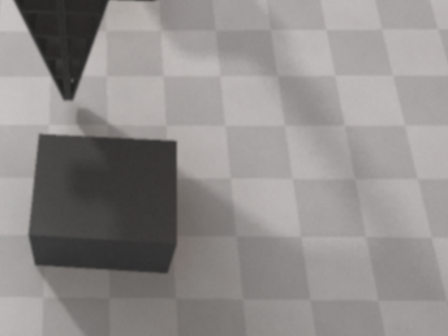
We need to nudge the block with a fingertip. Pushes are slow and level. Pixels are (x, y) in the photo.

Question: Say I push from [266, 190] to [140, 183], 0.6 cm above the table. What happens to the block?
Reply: It slides, and turns counterclockwise by about 10° (seen from above).
